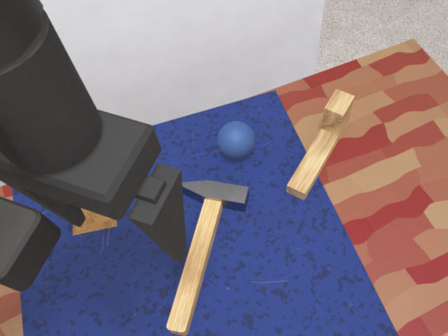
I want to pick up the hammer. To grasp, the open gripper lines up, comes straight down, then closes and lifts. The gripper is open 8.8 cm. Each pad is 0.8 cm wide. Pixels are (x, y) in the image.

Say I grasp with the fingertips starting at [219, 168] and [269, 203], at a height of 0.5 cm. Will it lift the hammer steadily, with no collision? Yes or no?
No
